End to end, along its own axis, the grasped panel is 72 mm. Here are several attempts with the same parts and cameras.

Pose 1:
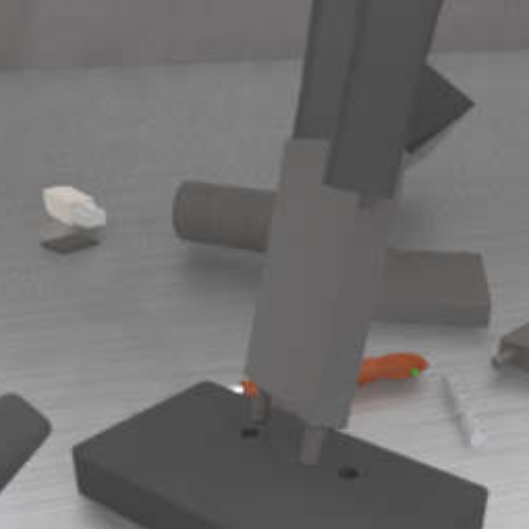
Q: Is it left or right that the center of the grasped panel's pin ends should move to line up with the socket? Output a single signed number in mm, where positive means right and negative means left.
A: 3.7
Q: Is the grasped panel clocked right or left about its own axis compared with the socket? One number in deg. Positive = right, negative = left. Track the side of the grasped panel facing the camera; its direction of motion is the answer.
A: -30
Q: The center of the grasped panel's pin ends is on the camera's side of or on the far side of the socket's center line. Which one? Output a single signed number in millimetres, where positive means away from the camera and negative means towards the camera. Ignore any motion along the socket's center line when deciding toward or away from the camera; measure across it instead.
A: -3.8
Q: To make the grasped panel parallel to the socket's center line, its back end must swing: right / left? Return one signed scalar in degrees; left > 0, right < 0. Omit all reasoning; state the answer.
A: 11
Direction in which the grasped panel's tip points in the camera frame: [-0.19, 0.93, 0.32]

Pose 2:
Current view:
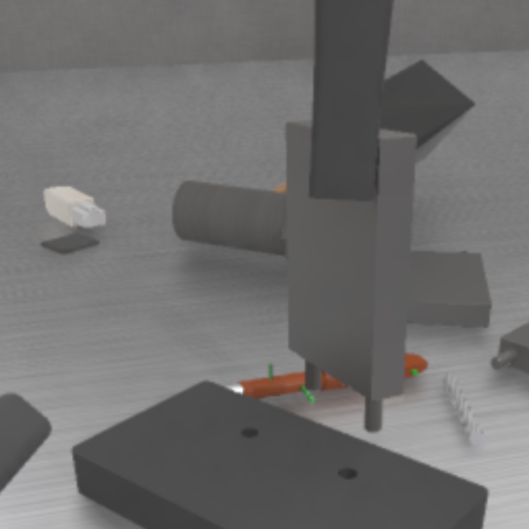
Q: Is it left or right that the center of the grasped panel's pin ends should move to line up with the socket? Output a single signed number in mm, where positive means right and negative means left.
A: -11.6
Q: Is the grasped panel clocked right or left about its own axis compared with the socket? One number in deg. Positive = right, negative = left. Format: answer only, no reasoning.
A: -24
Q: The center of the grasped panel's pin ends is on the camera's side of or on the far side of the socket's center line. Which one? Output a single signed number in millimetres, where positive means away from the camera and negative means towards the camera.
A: 17.0
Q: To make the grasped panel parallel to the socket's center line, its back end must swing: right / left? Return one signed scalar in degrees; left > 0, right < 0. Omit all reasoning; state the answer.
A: -1
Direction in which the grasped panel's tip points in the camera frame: [0.02, 0.88, 0.47]

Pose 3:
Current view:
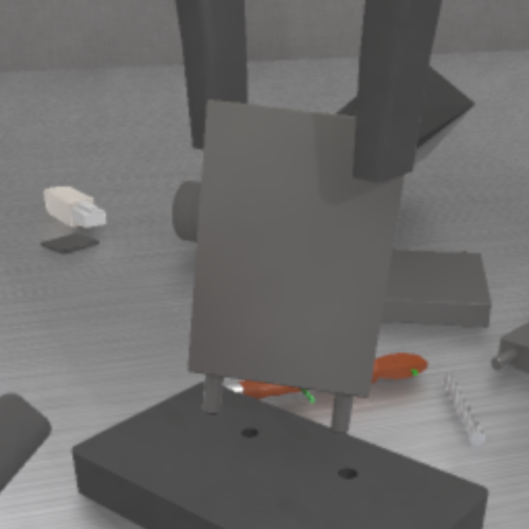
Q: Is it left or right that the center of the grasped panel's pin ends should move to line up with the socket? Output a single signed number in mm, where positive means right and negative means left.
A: 5.7
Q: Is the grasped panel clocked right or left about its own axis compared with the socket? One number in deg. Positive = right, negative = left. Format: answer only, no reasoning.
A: 30
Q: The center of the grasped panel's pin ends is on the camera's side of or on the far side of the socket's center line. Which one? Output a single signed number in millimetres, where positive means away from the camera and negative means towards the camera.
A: -4.2
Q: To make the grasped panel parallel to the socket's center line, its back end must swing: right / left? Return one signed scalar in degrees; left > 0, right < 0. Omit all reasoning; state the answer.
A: 6
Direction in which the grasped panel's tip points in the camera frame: [-0.11, 0.92, 0.38]

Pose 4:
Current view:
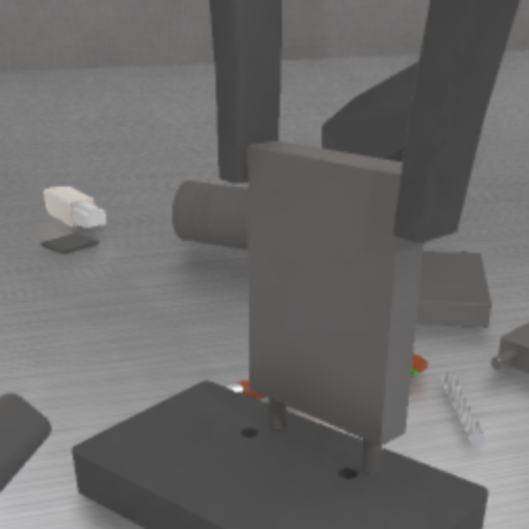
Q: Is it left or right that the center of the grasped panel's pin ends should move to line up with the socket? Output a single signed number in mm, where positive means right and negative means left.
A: -6.5
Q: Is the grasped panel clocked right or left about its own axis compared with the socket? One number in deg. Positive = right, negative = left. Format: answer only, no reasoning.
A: -6
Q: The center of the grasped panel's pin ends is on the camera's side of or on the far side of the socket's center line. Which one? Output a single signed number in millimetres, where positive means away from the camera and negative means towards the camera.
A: -2.4
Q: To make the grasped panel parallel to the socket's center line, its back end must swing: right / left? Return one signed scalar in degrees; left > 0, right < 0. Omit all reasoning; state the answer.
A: 0
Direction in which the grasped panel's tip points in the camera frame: [-0.01, 0.86, 0.51]

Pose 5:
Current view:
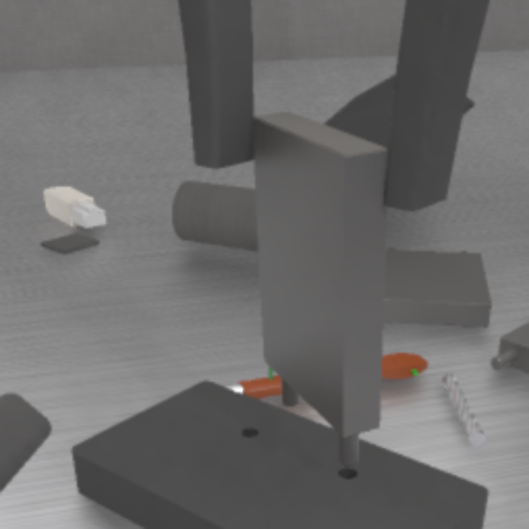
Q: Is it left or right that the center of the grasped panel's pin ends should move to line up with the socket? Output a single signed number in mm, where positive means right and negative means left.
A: -5.4
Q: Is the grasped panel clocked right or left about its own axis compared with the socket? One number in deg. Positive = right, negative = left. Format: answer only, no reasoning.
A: -27
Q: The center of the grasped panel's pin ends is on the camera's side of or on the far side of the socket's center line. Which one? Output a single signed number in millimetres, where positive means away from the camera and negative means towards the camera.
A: -3.5
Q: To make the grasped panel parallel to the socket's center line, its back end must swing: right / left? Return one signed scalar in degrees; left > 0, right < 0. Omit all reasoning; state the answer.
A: -2
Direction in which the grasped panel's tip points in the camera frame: [0.04, 0.83, 0.55]
